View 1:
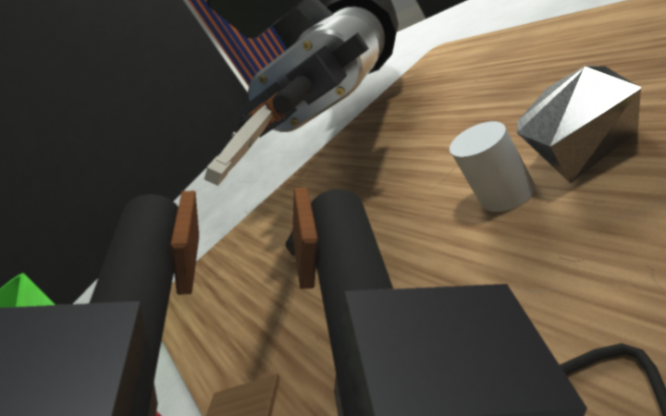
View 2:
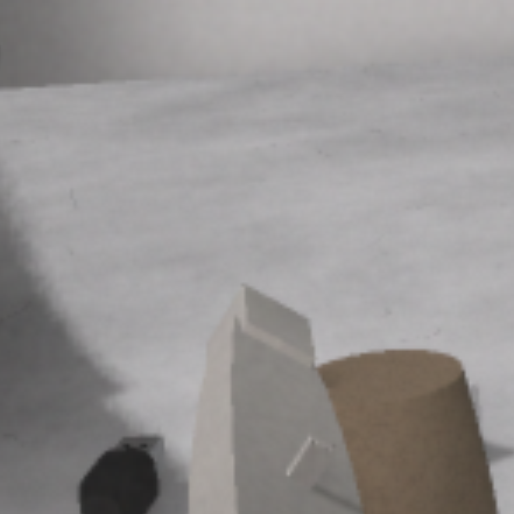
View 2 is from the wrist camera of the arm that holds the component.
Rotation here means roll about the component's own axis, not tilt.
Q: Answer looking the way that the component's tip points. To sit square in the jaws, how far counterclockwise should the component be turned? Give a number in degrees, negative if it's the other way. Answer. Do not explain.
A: 32
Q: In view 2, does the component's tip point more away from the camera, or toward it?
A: away
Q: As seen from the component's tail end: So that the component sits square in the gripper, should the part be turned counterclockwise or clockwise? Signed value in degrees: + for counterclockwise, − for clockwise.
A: 32
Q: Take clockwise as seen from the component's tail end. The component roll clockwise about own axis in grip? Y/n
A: yes
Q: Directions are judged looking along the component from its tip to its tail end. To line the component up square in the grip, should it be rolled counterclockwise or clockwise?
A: clockwise
